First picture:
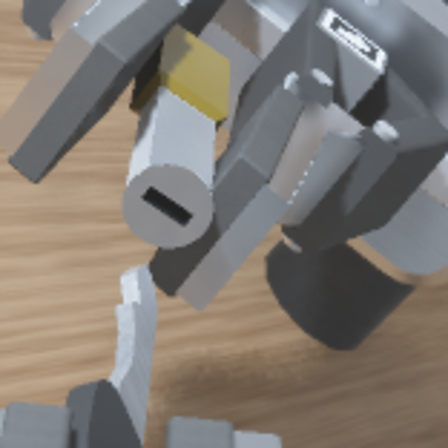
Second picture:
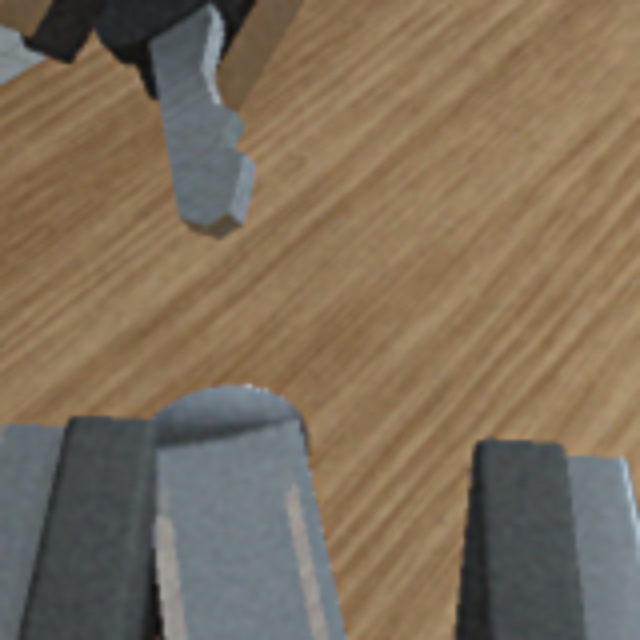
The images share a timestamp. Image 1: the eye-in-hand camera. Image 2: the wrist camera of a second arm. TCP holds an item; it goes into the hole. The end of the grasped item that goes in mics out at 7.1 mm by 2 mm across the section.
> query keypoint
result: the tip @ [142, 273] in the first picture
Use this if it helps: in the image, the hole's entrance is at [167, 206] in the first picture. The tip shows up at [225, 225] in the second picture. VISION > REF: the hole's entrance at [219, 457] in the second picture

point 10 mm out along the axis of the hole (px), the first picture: [163, 242]
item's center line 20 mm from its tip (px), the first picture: [128, 372]
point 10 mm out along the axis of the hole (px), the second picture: [203, 356]
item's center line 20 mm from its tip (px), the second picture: [196, 86]
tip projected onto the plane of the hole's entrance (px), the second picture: [266, 437]
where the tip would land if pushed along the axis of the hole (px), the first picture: [154, 186]

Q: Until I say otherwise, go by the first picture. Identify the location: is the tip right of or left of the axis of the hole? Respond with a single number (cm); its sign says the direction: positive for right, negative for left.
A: -0.22

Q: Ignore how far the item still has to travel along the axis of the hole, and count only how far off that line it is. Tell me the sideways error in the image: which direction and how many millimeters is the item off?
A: Left, 2.2 mm

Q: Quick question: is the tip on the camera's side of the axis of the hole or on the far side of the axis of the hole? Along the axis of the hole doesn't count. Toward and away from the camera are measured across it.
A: camera's side

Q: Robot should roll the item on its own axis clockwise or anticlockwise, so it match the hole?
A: anticlockwise

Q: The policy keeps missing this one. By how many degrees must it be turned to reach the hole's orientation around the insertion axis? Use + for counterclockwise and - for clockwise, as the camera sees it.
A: 34.4°
